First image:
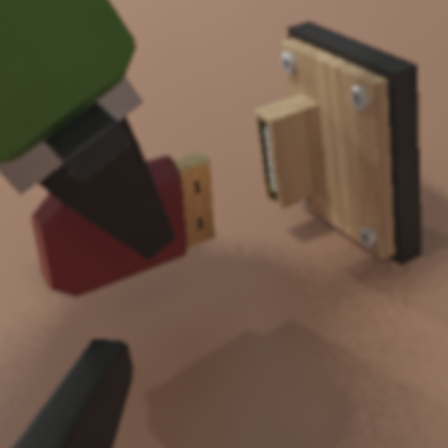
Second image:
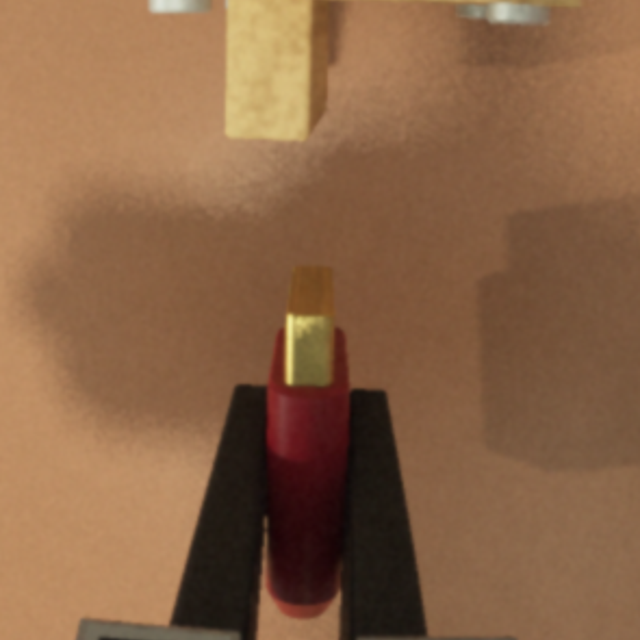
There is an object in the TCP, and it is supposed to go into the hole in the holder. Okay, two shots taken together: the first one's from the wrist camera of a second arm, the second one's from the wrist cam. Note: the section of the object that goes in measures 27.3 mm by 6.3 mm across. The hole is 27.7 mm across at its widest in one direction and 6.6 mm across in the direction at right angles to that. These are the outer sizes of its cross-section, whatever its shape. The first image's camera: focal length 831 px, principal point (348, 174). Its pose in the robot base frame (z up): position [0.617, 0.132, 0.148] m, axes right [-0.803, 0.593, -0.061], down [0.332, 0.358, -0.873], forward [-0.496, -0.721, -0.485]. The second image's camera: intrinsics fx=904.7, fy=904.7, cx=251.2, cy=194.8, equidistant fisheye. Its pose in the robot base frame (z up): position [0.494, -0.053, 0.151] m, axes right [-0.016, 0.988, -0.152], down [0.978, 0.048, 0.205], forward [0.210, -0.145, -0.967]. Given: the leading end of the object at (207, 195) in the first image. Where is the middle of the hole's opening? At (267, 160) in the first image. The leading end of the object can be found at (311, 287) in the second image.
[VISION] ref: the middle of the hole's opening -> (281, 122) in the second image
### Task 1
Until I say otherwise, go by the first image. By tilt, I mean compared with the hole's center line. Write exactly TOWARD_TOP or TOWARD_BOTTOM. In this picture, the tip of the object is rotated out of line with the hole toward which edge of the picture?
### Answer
TOWARD_BOTTOM

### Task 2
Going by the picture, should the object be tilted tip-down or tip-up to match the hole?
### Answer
tip-up

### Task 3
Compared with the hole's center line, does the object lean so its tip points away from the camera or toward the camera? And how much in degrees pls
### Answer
away, 3°

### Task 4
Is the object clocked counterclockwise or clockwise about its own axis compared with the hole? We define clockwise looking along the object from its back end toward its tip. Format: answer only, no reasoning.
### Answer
clockwise

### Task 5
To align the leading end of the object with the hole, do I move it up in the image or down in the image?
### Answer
up

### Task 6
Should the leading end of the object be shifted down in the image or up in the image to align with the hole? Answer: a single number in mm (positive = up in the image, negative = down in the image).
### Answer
3.2

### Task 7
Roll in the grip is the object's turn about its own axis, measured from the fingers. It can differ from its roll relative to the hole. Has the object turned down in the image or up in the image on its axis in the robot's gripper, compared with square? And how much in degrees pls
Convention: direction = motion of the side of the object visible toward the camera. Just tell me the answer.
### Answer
0°

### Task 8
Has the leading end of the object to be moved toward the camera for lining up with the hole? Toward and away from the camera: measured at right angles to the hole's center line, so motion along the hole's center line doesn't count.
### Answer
no

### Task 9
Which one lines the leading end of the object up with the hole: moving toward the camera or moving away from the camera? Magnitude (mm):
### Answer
away, 3.6 mm

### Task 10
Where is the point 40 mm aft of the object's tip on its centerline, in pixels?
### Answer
(72, 242)

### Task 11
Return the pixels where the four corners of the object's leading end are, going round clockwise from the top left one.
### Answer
(199, 149), (210, 158), (215, 239), (205, 229)

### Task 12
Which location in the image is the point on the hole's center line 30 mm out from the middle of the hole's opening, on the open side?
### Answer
(179, 194)

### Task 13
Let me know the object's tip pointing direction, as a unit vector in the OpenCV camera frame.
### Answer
[0.79, -0.29, 0.54]

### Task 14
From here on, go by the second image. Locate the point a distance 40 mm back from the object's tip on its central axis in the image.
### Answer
(305, 534)

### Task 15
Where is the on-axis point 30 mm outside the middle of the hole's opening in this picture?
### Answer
(276, 331)

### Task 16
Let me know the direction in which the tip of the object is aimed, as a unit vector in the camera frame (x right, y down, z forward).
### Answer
[0.00, -0.99, -0.15]

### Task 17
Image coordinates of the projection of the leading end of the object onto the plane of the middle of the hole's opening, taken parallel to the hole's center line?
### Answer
(317, 123)

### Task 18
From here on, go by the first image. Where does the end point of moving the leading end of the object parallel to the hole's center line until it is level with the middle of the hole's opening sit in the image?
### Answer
(276, 168)
